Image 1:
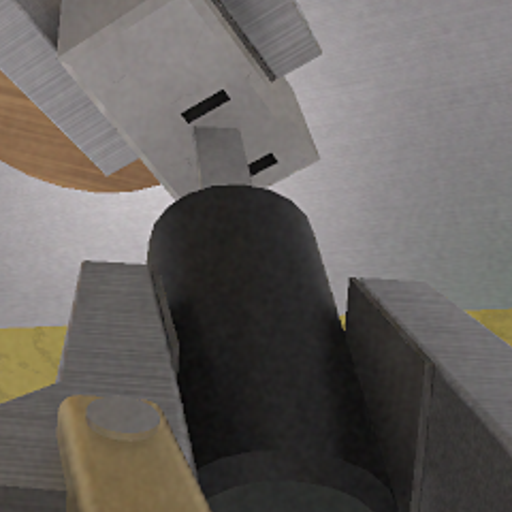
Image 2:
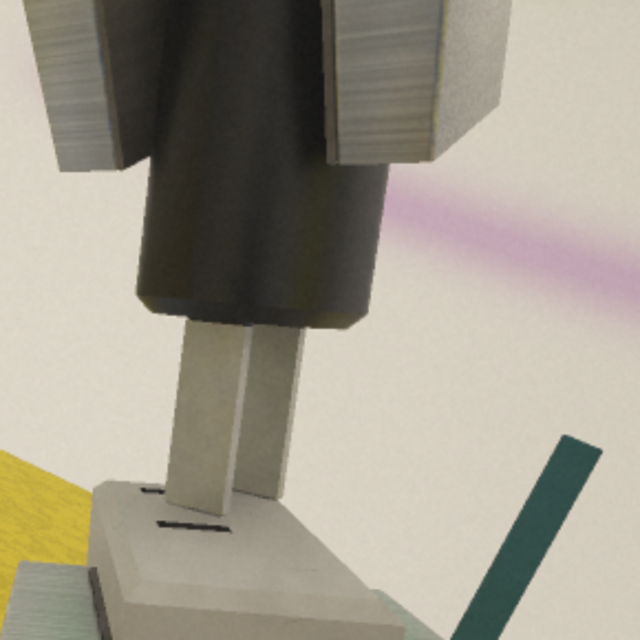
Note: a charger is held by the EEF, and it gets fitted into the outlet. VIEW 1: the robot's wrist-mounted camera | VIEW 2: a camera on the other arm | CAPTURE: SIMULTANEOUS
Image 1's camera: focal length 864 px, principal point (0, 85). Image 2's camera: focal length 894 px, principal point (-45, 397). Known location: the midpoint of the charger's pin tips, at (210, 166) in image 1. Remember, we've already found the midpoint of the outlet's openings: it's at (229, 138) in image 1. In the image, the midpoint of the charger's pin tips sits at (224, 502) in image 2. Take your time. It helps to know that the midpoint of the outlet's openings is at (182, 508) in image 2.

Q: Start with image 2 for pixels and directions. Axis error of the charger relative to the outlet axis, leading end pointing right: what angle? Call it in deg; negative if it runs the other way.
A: -1
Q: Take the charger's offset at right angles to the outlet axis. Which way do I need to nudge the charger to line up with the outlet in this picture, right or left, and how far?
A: Left, 4.1 mm
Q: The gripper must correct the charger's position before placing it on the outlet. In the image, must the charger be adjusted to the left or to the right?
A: To the left
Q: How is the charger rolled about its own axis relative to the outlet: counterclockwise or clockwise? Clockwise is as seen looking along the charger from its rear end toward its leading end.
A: Clockwise
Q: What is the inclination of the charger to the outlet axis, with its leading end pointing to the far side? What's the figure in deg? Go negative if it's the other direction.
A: -1
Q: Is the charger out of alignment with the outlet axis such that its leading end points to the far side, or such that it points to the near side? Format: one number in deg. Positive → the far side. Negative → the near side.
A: -1
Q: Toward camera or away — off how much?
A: 3.3 mm away from the camera.
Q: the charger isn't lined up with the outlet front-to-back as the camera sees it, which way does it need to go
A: forward, toward the camera
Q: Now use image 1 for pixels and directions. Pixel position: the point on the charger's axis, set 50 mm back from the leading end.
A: (263, 483)
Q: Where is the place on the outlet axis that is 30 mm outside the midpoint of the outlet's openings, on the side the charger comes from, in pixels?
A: (265, 285)
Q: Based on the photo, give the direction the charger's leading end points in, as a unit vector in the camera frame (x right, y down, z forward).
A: [0.11, -0.52, 0.85]
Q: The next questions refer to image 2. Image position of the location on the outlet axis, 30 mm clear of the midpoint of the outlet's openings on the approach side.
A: (211, 209)
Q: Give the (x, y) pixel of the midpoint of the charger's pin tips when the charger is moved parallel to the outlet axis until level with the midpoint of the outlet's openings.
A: (224, 505)
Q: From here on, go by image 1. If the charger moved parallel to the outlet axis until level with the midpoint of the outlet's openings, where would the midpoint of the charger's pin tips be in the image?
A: (209, 165)
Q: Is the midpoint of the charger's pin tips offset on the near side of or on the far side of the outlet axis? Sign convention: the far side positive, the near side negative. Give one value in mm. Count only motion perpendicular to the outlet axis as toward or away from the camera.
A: 3.9
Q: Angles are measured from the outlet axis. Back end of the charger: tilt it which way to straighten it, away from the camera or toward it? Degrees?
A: Toward the camera, 2°
